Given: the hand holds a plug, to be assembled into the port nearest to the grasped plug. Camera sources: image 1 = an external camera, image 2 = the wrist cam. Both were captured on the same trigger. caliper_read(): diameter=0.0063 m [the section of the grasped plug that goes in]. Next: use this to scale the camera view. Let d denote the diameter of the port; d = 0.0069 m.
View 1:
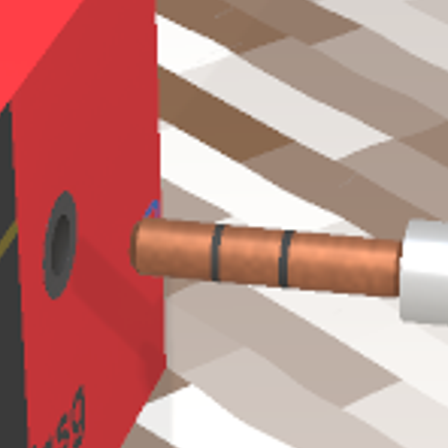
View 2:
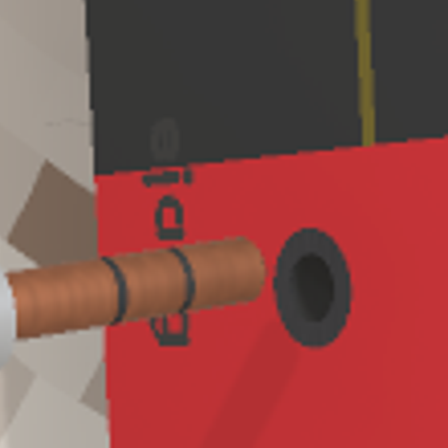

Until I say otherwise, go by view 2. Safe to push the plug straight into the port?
Not yet. Tilt the plug's tail end 4.2 degrees up in the image, pivoting on its tip. Shift the plug 0.23 cm down in the image and 0.27 cm farther from the camera. Then slide it straight in.
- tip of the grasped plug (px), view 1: (133, 245)
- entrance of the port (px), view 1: (60, 245)
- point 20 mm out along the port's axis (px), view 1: (236, 268)
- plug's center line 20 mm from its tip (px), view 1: (315, 261)
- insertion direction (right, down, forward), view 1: [-0.99, -0.13, 0.11]
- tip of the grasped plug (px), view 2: (251, 268)
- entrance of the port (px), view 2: (311, 288)
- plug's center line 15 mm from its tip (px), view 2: (121, 289)
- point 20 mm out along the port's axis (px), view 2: (143, 300)
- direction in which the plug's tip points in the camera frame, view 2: [0.89, -0.14, 0.42]
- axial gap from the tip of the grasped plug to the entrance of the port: 0.92 cm
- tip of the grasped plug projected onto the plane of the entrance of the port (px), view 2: (327, 263)
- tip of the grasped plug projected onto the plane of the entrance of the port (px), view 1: (52, 234)

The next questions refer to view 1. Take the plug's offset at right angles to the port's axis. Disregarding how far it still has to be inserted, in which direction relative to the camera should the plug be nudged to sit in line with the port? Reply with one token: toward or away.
away

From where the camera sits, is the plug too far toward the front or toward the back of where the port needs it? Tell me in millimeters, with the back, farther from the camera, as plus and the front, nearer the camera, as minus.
-3.4 mm
